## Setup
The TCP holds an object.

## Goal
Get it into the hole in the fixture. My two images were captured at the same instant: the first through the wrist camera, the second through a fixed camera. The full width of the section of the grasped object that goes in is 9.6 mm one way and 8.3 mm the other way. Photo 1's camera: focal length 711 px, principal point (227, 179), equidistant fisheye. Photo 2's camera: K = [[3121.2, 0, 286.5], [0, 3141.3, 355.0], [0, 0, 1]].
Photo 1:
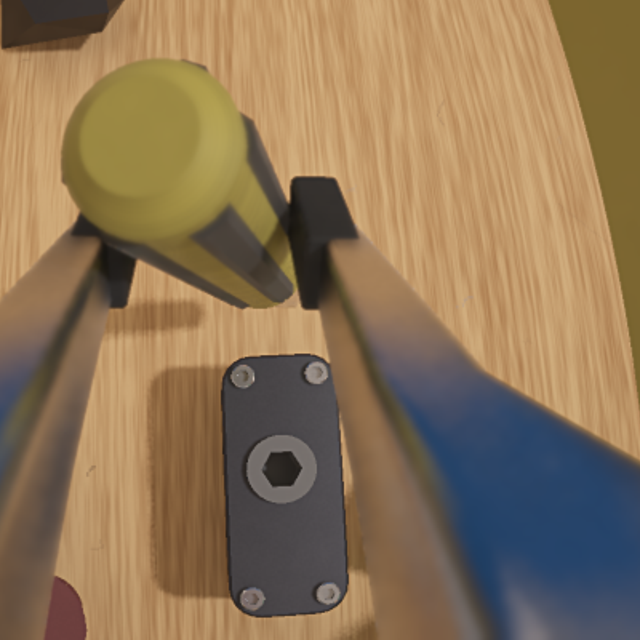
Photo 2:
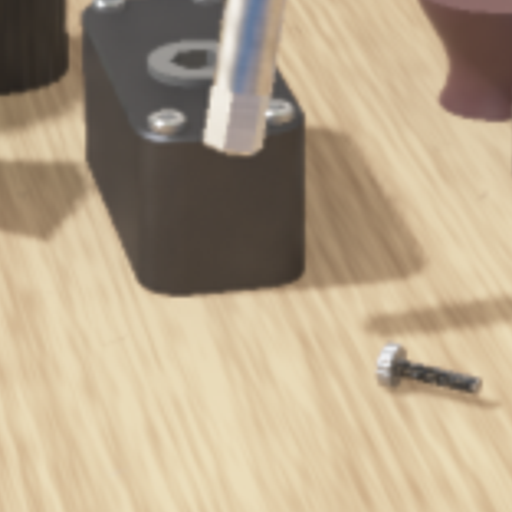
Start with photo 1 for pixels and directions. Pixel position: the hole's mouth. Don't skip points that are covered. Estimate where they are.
(281, 469)
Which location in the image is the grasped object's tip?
(286, 292)
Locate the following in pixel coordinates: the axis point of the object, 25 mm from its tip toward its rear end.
(275, 280)
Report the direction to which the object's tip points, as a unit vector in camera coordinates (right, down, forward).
[0.18, 0.26, 0.95]
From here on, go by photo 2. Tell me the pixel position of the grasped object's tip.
(232, 148)
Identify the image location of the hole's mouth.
(197, 59)
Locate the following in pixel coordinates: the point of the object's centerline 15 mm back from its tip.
(247, 57)
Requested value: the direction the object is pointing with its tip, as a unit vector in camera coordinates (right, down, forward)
[-0.16, 0.94, 0.29]
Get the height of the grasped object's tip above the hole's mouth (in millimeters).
2.5 mm
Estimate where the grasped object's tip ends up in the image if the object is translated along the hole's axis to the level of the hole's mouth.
(232, 162)
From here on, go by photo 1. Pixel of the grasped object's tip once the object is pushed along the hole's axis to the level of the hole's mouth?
(285, 294)
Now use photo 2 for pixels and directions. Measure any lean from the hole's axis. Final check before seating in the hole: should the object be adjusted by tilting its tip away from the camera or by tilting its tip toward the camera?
It should be adjusted by tilting its tip 10° away from the camera.
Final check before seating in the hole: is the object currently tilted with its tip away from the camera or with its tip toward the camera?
It is tilted with its tip 10° toward the camera.
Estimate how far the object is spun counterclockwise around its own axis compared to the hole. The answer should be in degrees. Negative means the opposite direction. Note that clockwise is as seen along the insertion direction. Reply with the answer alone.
-2
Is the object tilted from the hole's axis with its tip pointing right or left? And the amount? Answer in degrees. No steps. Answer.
Left, 10°
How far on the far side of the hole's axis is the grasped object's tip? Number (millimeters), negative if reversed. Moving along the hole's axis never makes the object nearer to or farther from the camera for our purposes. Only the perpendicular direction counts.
-44.6
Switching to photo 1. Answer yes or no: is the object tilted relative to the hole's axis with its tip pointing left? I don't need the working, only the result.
No
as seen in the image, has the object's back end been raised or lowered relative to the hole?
it's been lowered.
